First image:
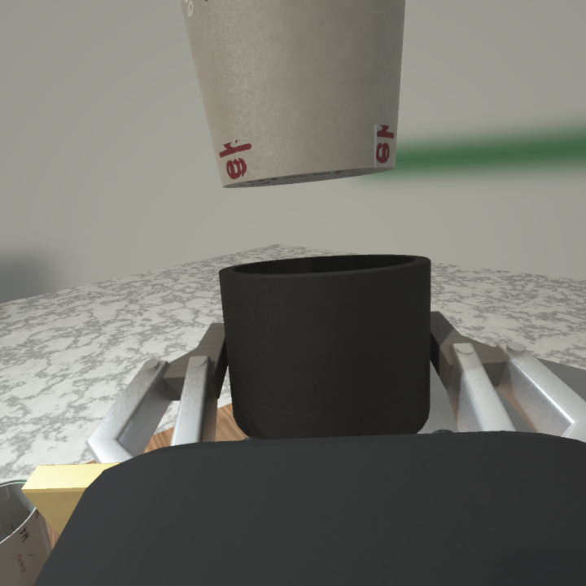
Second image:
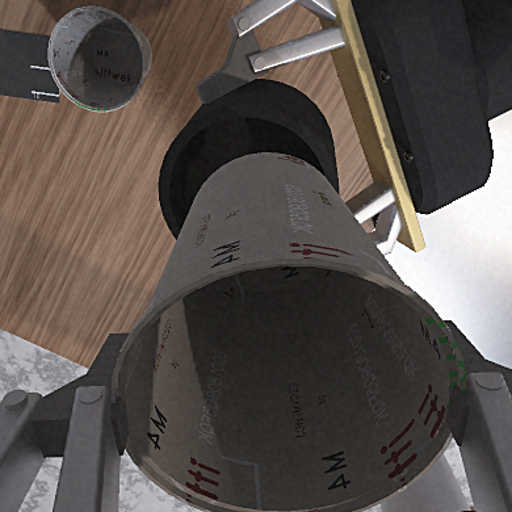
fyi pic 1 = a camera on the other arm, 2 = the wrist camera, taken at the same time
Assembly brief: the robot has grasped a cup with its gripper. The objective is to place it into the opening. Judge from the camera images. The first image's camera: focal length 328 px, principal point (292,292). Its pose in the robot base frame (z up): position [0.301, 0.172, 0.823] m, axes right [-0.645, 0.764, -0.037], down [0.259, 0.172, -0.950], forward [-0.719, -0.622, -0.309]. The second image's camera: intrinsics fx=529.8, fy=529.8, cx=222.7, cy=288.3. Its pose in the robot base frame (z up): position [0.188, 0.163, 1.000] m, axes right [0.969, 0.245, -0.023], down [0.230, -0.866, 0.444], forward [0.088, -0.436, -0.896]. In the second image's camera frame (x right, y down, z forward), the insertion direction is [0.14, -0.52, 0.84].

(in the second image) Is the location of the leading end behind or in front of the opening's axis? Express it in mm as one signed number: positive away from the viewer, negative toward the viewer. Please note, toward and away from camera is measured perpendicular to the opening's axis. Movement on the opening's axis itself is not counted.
-2
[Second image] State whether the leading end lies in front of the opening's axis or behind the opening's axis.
in front
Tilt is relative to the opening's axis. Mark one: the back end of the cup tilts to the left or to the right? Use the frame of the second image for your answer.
right
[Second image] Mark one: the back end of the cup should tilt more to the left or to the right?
left
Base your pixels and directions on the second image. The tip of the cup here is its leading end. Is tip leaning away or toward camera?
away
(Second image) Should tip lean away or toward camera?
toward
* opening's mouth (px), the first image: (321,262)
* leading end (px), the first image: (307,178)
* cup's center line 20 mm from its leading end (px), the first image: (301,108)
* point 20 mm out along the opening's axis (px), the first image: (318,204)
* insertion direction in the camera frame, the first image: [0.06, 0.98, 0.17]
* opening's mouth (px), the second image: (246,198)
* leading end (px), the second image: (265,227)
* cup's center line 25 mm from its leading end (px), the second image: (268,260)
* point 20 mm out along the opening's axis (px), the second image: (240,218)
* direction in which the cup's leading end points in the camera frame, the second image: [0.02, -0.51, 0.86]
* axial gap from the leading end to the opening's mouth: 27 mm
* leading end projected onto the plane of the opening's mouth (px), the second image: (270,198)
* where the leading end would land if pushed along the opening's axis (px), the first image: (311,265)
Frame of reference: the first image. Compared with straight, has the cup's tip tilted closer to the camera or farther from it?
Farther from the camera.
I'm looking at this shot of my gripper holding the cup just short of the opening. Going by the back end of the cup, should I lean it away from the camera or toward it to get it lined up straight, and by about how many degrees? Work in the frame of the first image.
Away from the camera, 7°
